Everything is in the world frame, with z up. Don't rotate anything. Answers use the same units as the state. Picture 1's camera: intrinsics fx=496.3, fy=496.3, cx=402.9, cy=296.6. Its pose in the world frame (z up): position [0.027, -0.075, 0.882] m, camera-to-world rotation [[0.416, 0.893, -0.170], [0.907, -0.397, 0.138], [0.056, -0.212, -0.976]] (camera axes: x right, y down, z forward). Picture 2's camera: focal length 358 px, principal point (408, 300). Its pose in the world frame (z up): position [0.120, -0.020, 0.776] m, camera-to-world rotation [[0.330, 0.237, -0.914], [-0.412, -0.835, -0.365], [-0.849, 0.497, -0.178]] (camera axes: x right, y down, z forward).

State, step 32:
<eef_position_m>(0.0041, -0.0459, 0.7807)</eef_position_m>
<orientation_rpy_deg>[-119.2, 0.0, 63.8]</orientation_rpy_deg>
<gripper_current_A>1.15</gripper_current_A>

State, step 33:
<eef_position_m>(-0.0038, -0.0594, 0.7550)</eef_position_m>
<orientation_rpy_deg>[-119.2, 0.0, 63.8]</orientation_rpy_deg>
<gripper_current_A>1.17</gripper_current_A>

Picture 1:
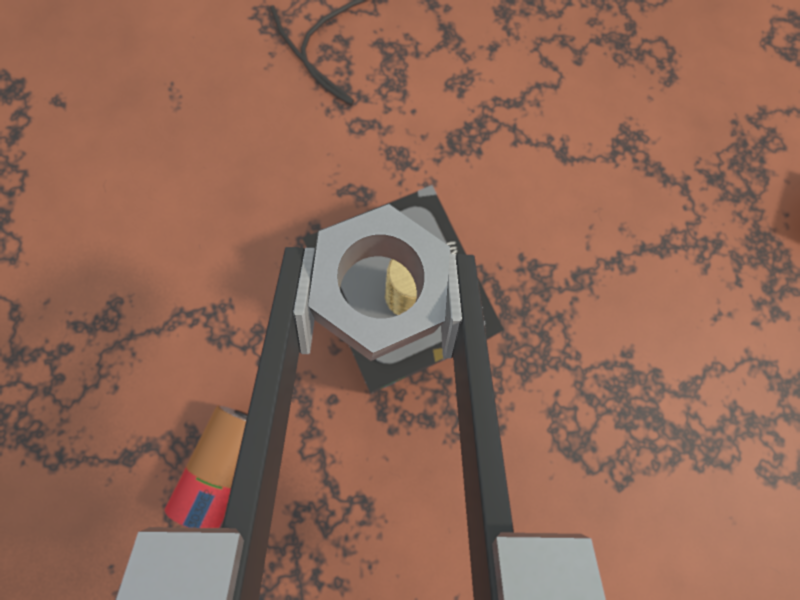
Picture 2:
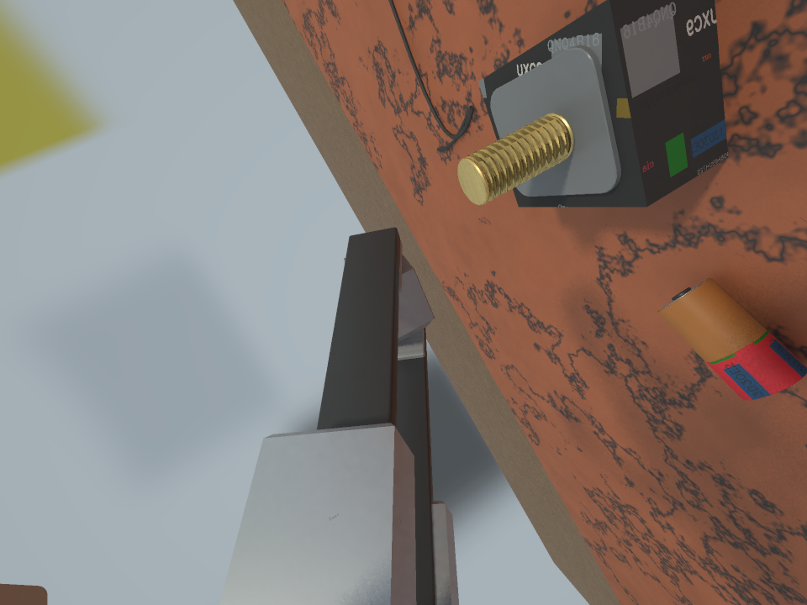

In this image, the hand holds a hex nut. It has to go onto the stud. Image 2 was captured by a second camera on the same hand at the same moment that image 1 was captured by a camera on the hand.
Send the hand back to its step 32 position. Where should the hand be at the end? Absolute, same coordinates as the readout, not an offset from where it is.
(0.0041, -0.0459, 0.7807)
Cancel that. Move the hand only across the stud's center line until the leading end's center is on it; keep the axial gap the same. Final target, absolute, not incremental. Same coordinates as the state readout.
(-0.0143, -0.0400, 0.7550)
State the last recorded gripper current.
1.17 A
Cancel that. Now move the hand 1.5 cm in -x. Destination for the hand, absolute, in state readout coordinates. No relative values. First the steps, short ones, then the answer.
Now at (-0.0038, -0.0594, 0.7550)
Move by (-0.0150, 0.0000, 0.0000)
x: -0.0038 - 0.0150 = -0.0188
y: -0.0594 + 0.0000 = -0.0594
z: 0.7550 + 0.0000 = 0.7550
Answer: (-0.0188, -0.0594, 0.7550)
